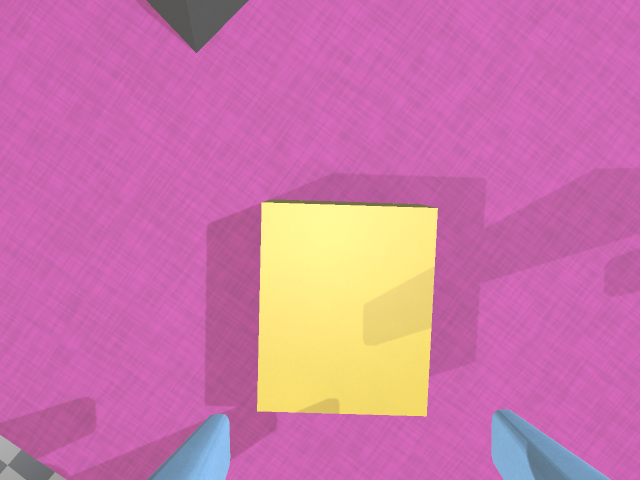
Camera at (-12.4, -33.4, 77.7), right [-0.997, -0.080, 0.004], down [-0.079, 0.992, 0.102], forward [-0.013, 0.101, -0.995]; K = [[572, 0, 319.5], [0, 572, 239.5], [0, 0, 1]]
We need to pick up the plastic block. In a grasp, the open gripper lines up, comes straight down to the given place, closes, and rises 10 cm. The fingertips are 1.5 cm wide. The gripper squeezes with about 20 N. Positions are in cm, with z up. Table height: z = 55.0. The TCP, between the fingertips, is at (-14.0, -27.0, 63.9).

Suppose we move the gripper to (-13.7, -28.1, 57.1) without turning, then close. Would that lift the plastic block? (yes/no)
yes
